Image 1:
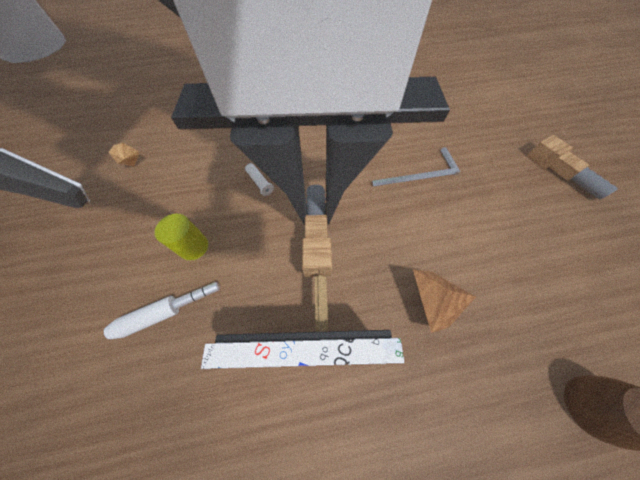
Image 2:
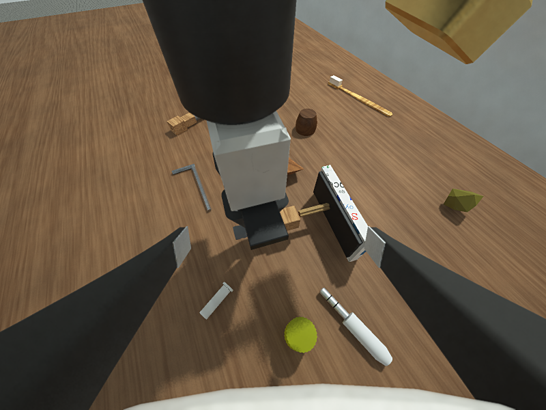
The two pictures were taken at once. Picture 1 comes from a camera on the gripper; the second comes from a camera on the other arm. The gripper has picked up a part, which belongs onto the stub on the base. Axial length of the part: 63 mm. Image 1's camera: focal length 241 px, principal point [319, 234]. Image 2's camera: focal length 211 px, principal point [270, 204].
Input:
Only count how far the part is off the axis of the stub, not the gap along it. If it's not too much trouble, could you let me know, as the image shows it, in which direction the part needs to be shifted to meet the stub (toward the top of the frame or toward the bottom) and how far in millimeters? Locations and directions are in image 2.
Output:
Toward the top of the frame, 2.0 mm

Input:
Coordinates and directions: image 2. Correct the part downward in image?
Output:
No

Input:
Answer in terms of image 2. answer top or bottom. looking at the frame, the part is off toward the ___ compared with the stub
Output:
bottom
